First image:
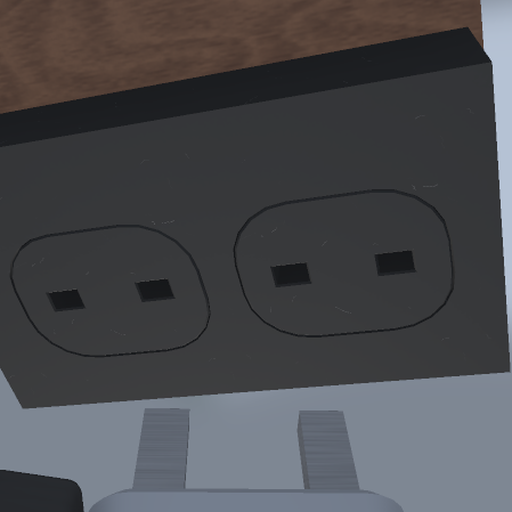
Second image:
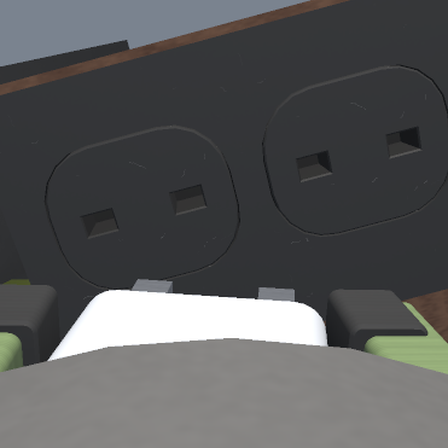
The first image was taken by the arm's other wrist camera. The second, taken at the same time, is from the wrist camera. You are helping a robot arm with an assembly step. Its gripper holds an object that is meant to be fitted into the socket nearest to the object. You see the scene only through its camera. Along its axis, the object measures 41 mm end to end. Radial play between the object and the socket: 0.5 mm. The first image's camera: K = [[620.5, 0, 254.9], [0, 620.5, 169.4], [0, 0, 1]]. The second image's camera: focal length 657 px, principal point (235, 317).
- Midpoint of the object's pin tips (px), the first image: (244, 417)
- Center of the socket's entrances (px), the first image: (342, 269)
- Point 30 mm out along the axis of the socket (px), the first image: (344, 378)
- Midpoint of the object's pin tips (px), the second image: (215, 293)
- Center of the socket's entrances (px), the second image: (143, 211)
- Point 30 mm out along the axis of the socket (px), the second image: (135, 243)
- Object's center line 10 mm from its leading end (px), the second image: (209, 315)
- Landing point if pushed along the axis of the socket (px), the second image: (207, 233)
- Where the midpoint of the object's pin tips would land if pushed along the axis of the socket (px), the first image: (271, 240)
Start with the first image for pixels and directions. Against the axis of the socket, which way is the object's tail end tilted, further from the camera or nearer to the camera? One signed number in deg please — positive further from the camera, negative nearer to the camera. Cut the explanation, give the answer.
-3
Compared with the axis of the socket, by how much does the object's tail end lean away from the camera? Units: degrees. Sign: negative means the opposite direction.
-3
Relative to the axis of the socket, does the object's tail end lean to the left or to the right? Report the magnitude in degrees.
9 degrees right
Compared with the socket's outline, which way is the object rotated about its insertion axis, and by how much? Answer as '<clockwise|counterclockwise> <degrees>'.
clockwise 16
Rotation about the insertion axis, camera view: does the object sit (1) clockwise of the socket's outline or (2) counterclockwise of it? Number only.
1
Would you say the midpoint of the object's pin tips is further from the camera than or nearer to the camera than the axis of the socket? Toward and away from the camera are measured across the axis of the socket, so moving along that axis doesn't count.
Nearer
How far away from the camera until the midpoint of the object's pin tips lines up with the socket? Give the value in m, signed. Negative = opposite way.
0.0057
